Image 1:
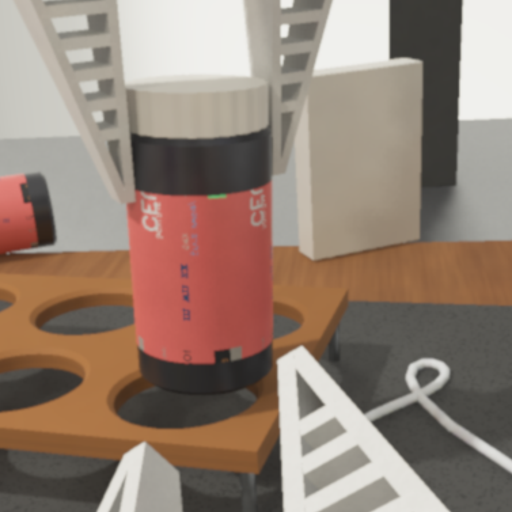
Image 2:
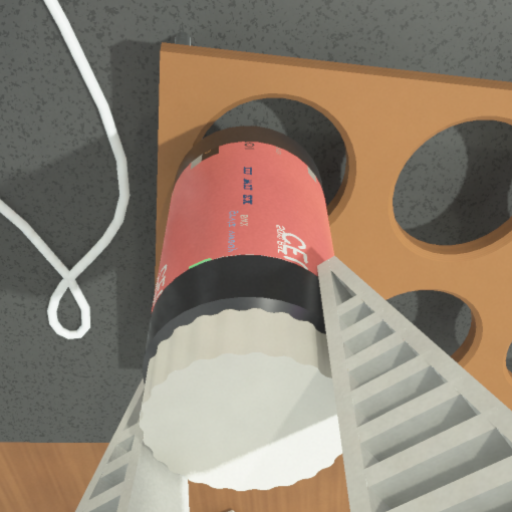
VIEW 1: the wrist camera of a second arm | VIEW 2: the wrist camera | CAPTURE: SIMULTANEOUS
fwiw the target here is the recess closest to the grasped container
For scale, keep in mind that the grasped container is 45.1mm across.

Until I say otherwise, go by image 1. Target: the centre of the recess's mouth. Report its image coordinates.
(185, 390)
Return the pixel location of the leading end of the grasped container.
(206, 369)
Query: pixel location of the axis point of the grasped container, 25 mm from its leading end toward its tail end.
(203, 298)
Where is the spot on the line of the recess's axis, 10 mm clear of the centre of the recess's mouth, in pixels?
(182, 364)
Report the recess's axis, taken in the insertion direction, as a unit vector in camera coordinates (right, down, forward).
[0.06, 0.88, 0.47]
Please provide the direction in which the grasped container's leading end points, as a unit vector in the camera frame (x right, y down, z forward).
[0.01, 0.89, 0.45]
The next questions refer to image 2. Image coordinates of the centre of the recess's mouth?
(272, 178)
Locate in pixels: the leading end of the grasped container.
(248, 192)
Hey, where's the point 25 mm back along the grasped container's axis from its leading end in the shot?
(248, 239)
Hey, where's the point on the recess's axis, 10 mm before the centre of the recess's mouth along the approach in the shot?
(274, 193)
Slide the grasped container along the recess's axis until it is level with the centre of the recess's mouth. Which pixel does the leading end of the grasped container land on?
(247, 180)
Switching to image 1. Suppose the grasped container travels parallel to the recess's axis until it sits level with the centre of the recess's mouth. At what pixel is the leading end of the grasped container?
(208, 390)
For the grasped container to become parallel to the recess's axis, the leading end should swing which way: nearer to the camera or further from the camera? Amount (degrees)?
further, 1 degree
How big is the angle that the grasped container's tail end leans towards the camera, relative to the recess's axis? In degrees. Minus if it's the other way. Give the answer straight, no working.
-1
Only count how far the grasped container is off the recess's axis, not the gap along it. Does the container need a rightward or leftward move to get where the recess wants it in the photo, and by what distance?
Leftward, 7.8 mm
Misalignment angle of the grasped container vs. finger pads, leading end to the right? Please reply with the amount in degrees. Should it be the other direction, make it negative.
-3
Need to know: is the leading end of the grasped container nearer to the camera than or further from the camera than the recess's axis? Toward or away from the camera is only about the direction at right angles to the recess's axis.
nearer
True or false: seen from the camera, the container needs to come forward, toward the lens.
False
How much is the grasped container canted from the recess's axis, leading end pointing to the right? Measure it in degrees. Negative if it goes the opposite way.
-3
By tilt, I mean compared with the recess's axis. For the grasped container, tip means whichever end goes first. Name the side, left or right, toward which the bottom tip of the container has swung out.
left
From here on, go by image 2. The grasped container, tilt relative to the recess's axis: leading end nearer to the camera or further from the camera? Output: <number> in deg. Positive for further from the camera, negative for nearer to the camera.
-1
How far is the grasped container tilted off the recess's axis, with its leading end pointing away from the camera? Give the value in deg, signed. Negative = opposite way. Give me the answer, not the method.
-1
